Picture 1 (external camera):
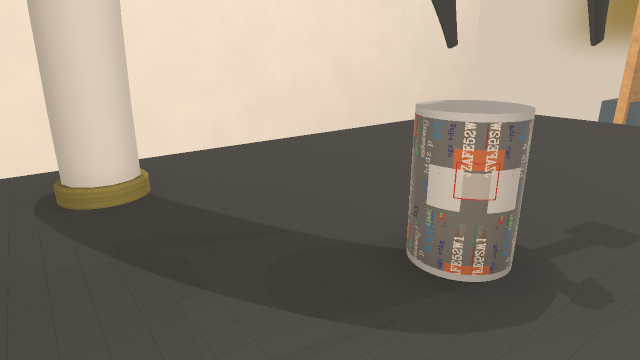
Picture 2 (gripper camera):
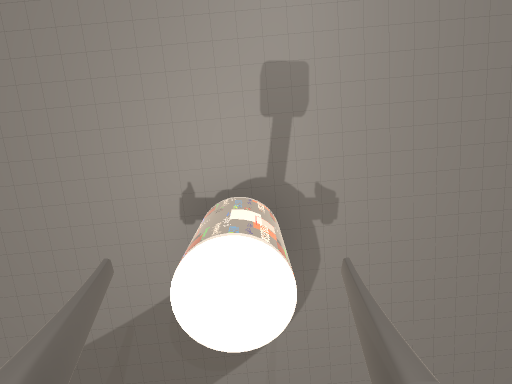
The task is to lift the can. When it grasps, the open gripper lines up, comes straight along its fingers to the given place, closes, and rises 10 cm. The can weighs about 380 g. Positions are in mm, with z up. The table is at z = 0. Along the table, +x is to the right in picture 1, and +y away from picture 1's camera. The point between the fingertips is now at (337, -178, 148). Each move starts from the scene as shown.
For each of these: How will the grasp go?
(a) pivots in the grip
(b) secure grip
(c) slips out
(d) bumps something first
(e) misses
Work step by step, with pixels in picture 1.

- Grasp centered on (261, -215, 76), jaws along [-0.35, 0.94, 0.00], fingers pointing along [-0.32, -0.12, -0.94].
Open fingertips: (368, 146) and (457, 185)
Their height above the table: 76 mm
Way in: clear.
The fingers overlap it by 38 mm from their tips.
They meet a corner or a slope.
That's too steep for friction to hold.
Answer: c

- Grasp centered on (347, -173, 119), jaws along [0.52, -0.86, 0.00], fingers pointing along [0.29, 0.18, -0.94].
Open fingertips: (459, 84) and (594, 94)
Their height above the table: 119 mm
Way in: clear.
Between the pads: nothing. They close 21 mm to the side of it.
Answer: e

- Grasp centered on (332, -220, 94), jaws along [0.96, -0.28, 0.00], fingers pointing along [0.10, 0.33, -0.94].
Open fingertips: (438, 132) and (619, 140)
Their height above the table: 94 mm
Way in: a finger hits the can at (438, 110).
Answer: d

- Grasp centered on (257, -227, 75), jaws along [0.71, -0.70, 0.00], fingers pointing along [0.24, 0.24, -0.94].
Open fingertips: (341, 156) and (485, 188)
Their height above the table: 75 mm
Way in: clear.
Between the pads: nothing. They close 16 mm to the side of it.
Answer: e

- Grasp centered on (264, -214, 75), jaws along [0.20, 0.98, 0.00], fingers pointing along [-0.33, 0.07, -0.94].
Open fingertips: (409, 189) and (409, 147)
Their height above the table: 75 mm
Way in: a finger hits the can at (435, 101).
Answer: d
